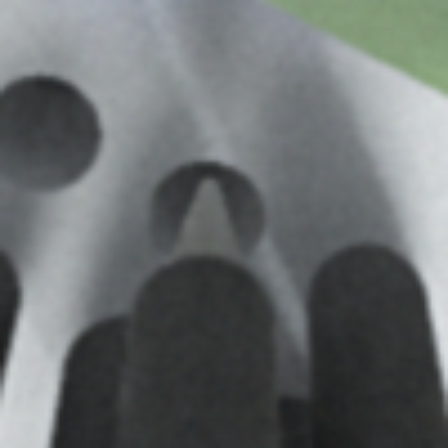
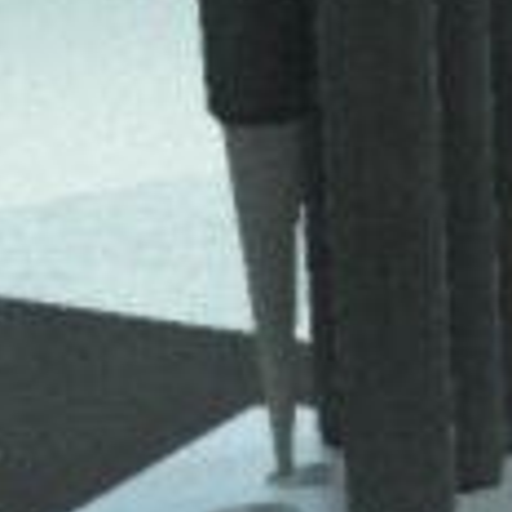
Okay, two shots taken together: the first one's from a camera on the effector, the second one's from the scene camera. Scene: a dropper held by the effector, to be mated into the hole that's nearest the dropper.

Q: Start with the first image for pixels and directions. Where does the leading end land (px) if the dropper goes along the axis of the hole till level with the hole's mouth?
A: [209, 187]

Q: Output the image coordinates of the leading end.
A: [209, 187]

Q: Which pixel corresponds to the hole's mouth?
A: [206, 218]

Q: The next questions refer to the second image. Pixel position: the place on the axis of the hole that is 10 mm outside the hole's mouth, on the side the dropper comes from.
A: [304, 358]

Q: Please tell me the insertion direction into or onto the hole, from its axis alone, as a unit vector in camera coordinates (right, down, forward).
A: [0.04, 0.94, 0.34]

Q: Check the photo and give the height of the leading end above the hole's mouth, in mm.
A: 0 mm

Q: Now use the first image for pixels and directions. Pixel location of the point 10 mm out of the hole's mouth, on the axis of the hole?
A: [204, 260]

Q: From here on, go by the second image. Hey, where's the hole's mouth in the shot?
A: [312, 475]

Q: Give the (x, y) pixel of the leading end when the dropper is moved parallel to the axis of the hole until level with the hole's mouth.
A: [286, 477]

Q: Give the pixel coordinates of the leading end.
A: [285, 475]

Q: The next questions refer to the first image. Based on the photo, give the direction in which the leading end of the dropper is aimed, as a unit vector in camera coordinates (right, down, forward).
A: [-0.03, -0.39, 0.92]

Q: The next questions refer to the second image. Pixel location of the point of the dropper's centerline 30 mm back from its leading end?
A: [260, 112]

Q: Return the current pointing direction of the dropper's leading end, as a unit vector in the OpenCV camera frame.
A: [0.04, 0.94, 0.34]

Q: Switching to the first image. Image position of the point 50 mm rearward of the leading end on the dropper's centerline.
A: [197, 439]
